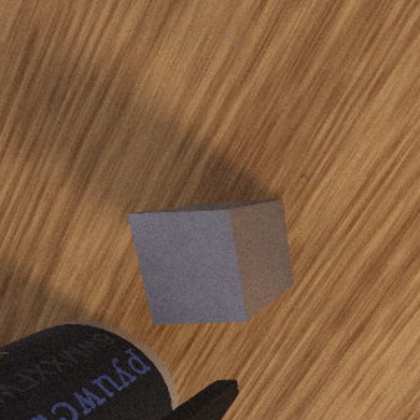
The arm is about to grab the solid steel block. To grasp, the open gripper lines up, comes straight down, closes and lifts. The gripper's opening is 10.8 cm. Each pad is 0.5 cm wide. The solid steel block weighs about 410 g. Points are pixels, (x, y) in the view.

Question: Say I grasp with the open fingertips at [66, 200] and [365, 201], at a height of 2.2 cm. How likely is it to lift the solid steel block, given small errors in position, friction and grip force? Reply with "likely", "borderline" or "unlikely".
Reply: likely
